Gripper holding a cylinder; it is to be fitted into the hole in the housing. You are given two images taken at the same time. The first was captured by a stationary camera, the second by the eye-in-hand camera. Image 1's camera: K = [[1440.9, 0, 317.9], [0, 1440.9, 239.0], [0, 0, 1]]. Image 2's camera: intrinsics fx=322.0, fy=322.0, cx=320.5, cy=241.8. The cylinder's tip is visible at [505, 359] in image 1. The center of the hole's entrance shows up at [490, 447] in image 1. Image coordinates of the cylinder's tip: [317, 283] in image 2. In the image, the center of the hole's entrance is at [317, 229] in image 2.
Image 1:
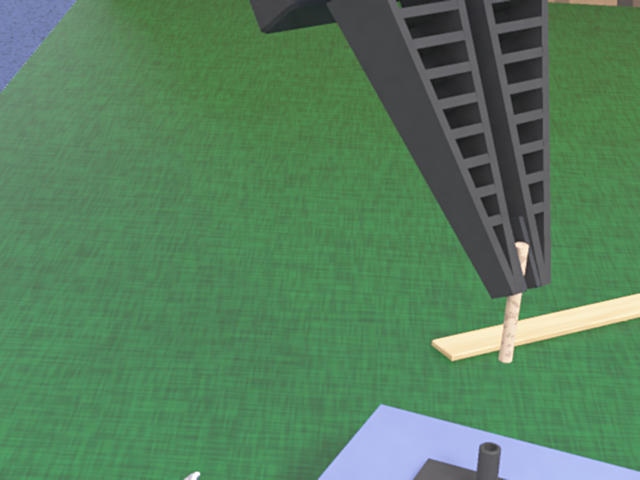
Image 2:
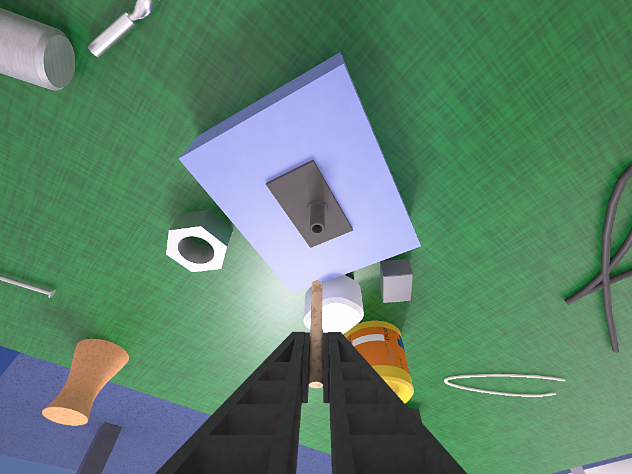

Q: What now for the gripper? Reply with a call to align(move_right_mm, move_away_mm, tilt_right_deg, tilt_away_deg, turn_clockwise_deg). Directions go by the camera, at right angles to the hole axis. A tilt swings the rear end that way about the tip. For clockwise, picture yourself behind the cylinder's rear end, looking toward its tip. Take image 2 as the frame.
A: align(-0.3, -2.4, 0, -2, 0)
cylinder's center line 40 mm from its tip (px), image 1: [519, 259]
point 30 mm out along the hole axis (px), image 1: [497, 375]
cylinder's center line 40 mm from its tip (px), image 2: [316, 370]
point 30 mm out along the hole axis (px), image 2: [316, 267]
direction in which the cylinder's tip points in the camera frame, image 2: [0.00, -0.65, 0.76]
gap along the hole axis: 37.8 mm
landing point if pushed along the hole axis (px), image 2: [317, 232]
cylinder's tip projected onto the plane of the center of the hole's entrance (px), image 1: [495, 450]
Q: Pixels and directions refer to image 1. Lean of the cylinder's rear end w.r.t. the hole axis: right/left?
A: right
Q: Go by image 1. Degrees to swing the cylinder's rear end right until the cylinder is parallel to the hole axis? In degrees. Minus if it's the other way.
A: -2
